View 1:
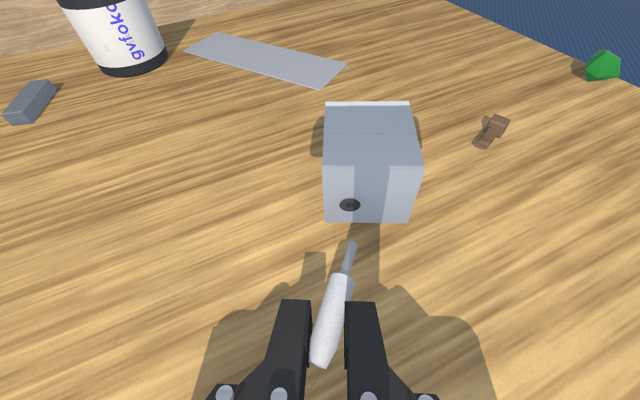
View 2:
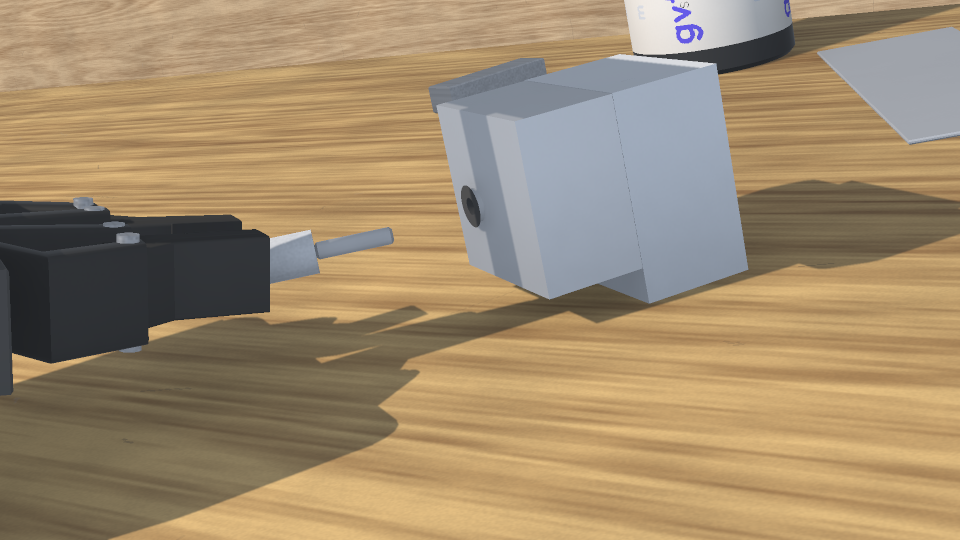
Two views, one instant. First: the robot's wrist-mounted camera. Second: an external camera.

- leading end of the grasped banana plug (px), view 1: [353, 242]
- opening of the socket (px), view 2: [470, 206]
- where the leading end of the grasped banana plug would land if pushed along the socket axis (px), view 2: [473, 210]
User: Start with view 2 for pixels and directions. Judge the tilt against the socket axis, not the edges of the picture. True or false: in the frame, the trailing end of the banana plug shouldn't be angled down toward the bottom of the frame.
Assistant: False
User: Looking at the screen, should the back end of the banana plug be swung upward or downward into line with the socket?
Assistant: downward
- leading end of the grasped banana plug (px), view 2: [392, 234]
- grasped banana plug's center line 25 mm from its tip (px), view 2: [284, 257]
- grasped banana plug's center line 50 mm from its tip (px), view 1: [317, 363]
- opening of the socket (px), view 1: [349, 205]
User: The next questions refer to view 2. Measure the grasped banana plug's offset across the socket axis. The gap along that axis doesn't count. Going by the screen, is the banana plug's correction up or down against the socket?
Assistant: The correction is up on the screen.
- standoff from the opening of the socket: 0.0206 m
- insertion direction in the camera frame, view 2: [0.89, -0.29, 0.35]
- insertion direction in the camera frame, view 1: [0.05, -0.78, 0.62]
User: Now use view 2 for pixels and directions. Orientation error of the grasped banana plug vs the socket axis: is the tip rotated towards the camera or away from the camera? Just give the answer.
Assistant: towards
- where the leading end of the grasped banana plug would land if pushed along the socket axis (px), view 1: [352, 206]
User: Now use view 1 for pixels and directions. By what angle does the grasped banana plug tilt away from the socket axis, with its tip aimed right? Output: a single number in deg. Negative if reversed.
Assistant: 15
